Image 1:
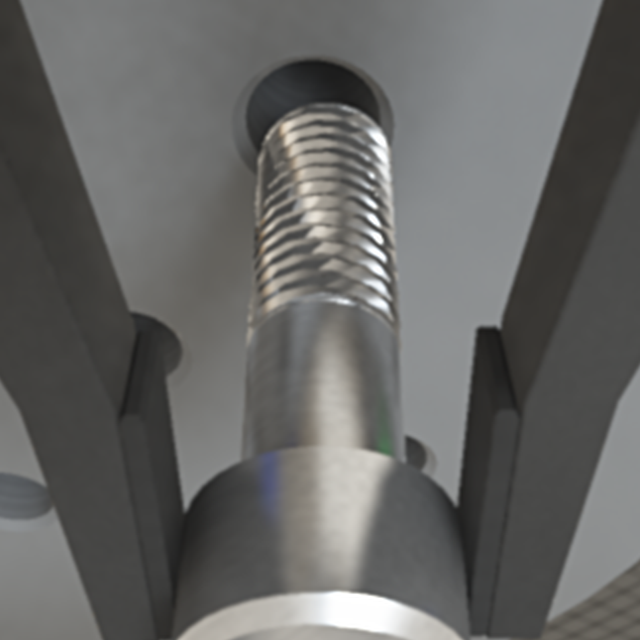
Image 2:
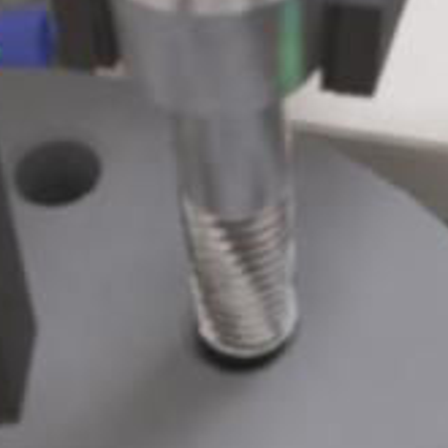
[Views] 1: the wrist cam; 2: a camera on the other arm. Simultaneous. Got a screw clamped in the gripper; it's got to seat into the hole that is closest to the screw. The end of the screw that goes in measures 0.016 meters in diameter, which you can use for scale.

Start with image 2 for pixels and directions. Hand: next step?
Tilt the screw's back end 3° nearer to the camera, pivoting on its leading end. Shift the screw 1.2 mm to the left and 1.4 mm further from the camera. Then guide it straight in.
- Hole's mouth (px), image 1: (313, 130)
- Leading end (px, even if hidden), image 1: (325, 159)
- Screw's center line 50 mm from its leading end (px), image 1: (322, 490)
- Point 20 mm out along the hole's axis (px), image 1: (312, 247)
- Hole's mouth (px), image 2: (240, 324)
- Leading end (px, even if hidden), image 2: (246, 317)
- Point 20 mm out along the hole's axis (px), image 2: (232, 252)
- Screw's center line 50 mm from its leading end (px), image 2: (225, 77)
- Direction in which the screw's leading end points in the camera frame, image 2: [0.04, 0.58, 0.81]
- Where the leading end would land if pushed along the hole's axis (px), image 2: (248, 331)
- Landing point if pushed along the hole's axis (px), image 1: (325, 137)
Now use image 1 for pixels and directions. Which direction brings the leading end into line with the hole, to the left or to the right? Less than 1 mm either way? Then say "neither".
Left
